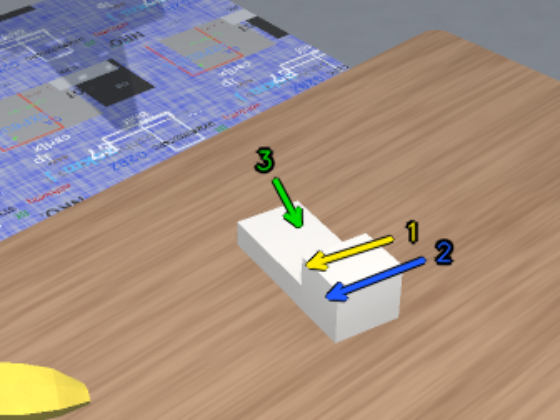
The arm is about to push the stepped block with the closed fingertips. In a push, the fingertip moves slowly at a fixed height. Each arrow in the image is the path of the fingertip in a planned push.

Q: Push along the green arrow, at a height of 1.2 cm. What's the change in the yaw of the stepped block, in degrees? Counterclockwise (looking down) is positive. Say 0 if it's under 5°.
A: 0
